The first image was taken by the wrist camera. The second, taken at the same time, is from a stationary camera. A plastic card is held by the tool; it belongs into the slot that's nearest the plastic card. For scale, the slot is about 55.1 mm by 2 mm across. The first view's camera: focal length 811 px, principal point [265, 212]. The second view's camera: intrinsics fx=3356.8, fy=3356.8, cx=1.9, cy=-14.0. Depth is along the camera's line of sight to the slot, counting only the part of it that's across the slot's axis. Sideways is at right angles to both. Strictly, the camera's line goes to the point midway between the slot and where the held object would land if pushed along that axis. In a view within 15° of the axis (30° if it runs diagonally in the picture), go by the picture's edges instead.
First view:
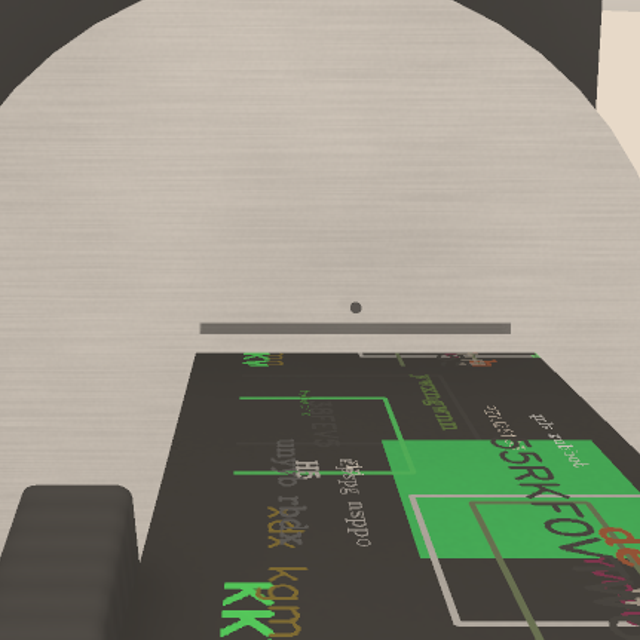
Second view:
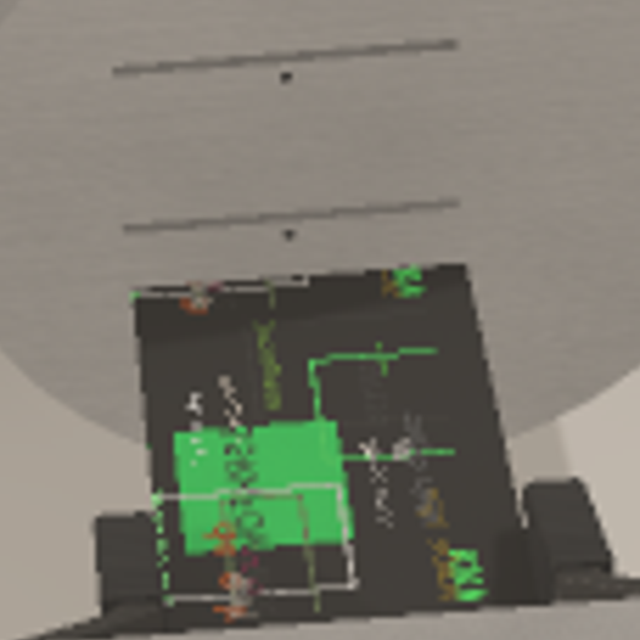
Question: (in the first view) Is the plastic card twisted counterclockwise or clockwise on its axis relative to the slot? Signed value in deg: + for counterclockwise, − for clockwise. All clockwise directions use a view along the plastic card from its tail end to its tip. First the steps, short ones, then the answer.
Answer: Across its tip, its midline runs from [204, 354] to [526, 354]
Matched to the slot, that would run from [204, 354] to [526, 354]
So it's rolled about 0°
Answer: 0
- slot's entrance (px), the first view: [355, 328]
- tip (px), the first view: [365, 354]
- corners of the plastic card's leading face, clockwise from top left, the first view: [204, 352], [526, 352], [525, 357], [204, 357]
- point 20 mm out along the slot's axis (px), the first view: [369, 366]
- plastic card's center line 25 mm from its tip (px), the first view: [388, 417]
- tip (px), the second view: [298, 277]
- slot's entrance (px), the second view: [289, 216]
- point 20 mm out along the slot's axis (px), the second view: [302, 300]
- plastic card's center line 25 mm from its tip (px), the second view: [316, 386]
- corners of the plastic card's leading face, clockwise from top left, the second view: [140, 287], [457, 262], [457, 266], [140, 291]
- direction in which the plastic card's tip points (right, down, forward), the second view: [-0.04, -0.61, 0.79]
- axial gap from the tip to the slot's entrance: 14.6 mm
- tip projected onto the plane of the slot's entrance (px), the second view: [289, 216]
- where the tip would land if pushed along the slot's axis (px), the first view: [355, 328]
